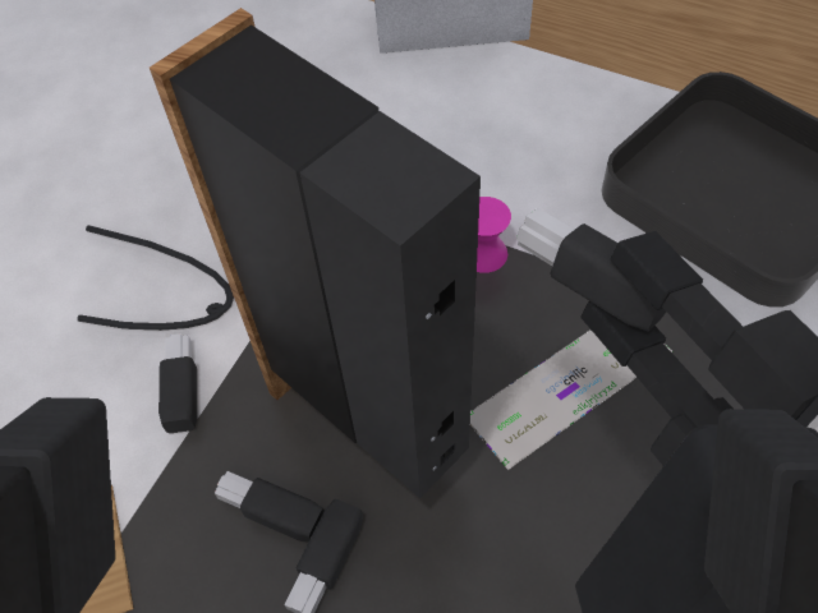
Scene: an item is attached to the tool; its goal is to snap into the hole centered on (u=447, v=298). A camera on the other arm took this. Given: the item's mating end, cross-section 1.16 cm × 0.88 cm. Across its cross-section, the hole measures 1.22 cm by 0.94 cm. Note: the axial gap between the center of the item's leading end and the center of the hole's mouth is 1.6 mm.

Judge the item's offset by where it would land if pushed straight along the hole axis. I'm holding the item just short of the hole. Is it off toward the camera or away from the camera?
It's off away from the camera.

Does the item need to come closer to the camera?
Yes.

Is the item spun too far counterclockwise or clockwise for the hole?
Clockwise

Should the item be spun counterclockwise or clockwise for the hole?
Counterclockwise

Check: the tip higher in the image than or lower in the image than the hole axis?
higher

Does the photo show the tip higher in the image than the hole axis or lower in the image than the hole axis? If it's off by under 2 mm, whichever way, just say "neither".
higher

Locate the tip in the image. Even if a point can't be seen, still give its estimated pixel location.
(527, 226)

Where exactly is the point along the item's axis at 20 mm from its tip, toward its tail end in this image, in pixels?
(580, 257)

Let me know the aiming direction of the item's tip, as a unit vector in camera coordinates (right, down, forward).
[-0.76, -0.52, 0.39]

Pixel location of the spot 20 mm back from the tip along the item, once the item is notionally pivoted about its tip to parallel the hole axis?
(578, 259)

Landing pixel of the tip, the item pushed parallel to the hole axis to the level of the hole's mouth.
(523, 223)
